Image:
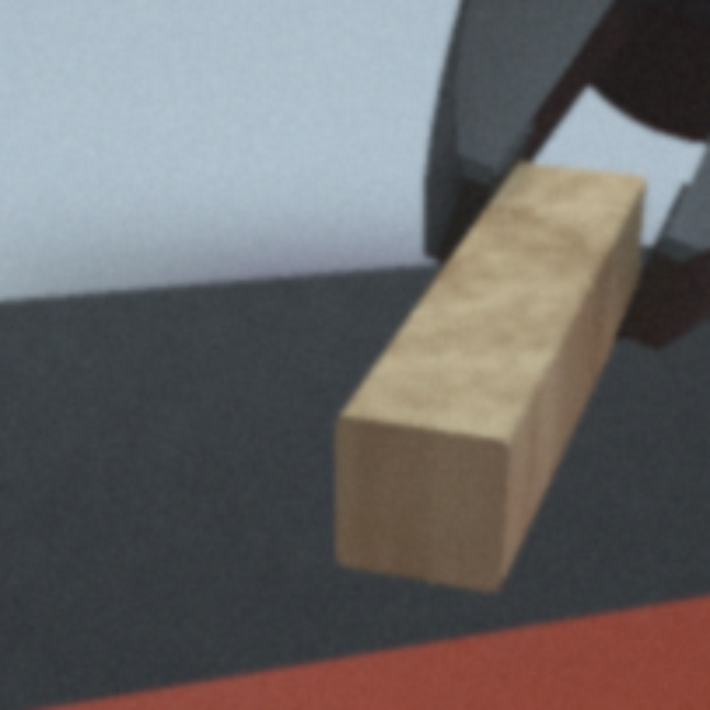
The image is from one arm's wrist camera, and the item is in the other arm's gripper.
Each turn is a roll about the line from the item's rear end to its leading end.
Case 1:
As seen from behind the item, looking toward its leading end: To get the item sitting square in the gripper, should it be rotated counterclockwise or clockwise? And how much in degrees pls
Counterclockwise, 16.2 deg
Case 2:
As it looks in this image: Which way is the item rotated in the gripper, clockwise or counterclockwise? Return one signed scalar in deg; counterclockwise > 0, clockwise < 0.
16.2
